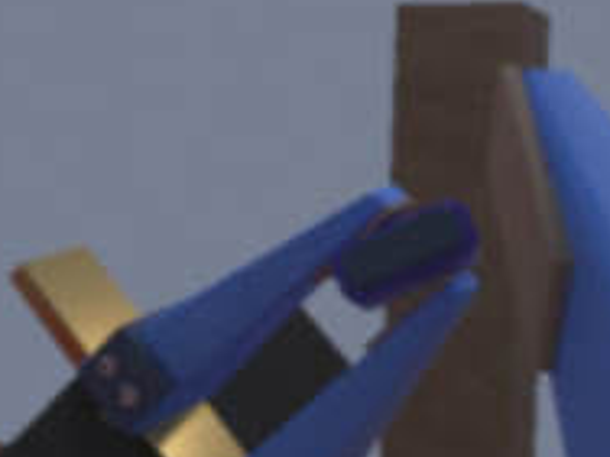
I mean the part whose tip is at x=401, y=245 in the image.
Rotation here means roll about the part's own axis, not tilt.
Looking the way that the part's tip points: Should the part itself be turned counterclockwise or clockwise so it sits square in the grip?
clockwise

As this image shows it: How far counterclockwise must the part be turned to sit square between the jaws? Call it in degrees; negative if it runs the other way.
15.3

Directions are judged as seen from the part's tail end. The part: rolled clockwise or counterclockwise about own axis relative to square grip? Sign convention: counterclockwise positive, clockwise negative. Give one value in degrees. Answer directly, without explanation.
15.3

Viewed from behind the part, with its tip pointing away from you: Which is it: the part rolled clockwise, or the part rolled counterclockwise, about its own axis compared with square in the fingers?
counterclockwise
